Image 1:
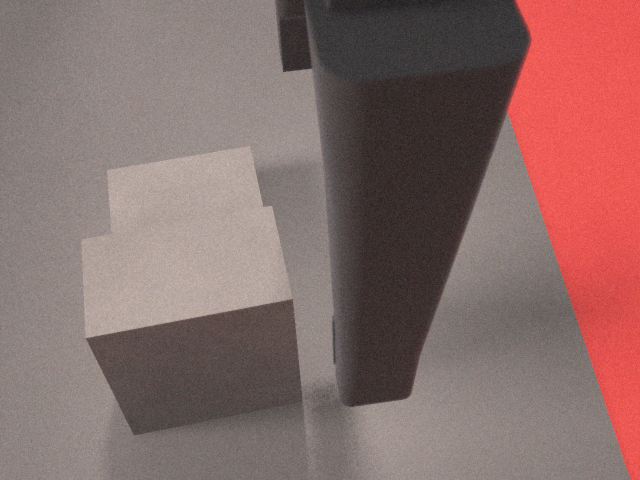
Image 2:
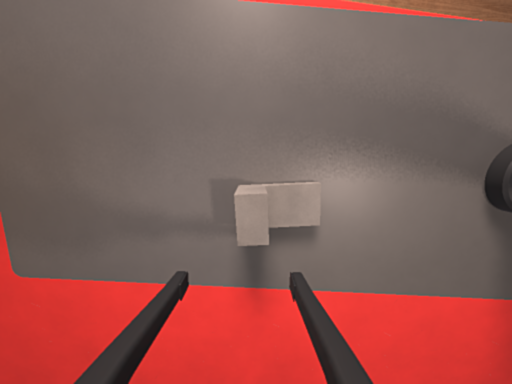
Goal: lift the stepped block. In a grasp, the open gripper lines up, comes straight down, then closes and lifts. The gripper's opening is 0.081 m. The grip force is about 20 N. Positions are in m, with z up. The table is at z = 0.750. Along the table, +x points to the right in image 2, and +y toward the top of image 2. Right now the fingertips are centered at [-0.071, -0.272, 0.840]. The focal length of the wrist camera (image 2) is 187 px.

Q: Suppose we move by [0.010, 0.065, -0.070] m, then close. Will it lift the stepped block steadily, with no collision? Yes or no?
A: Yes

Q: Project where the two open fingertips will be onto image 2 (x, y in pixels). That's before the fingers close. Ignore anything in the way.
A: [215, 185] and [288, 186]

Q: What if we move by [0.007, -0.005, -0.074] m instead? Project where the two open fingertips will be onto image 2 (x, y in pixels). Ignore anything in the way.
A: [215, 242] and [283, 242]

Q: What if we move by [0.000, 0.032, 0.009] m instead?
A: [181, 247] and [293, 248]

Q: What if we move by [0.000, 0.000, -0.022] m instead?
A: [196, 263] and [285, 264]

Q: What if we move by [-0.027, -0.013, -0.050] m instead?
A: [180, 259] and [255, 260]
